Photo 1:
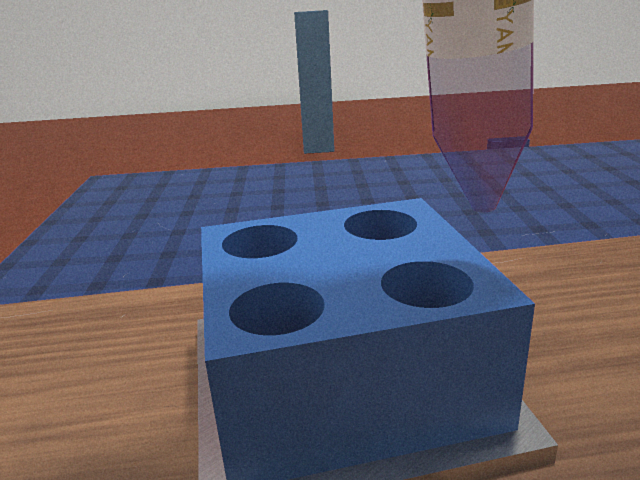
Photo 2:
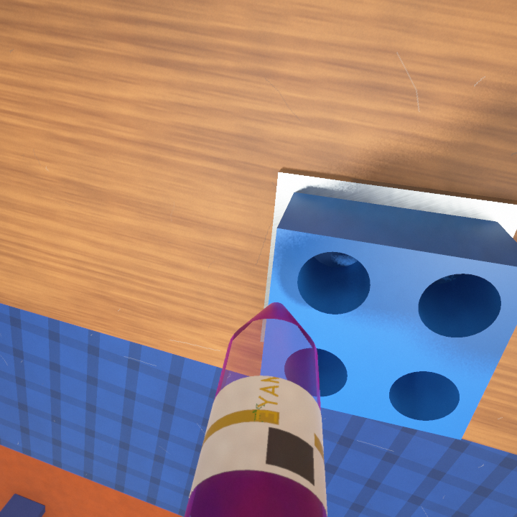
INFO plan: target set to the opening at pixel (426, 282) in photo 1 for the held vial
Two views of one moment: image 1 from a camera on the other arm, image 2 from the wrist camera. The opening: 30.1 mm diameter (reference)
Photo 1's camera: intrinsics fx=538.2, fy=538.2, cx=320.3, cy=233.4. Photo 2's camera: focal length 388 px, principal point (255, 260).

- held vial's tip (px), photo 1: (484, 207)
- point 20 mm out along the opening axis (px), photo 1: (428, 227)
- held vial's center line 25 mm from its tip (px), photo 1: (481, 132)
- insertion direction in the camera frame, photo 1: [0.05, 0.90, 0.43]
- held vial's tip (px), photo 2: (276, 310)
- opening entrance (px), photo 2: (333, 284)
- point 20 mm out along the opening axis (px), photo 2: (330, 310)
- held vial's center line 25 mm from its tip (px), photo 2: (272, 354)
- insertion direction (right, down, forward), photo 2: [0.22, -0.44, 0.87]
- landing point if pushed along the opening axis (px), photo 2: (285, 280)
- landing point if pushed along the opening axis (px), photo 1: (479, 270)

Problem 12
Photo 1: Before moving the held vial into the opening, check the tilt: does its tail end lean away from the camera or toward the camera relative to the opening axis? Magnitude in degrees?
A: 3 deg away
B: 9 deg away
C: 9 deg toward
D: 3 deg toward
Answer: D

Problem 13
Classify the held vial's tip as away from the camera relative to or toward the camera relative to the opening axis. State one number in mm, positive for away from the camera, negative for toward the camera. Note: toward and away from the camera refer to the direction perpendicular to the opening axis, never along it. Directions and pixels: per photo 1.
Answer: 11

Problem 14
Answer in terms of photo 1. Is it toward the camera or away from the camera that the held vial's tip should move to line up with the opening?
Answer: toward

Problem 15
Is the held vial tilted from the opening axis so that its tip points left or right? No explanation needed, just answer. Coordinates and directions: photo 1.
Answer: right

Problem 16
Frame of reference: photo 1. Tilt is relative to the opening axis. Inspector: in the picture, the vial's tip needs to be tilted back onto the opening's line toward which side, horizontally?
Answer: Left

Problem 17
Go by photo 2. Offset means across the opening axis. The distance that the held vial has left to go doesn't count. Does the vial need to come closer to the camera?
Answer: Yes.

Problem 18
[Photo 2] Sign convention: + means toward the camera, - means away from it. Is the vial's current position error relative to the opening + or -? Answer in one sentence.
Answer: The error is -.
